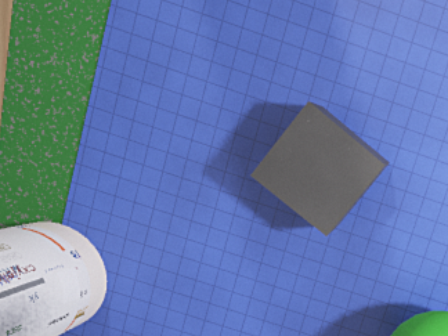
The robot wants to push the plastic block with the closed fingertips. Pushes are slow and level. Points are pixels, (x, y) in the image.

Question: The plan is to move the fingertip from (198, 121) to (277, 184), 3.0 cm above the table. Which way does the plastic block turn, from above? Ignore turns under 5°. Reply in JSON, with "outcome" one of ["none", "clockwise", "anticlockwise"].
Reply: {"outcome": "anticlockwise"}
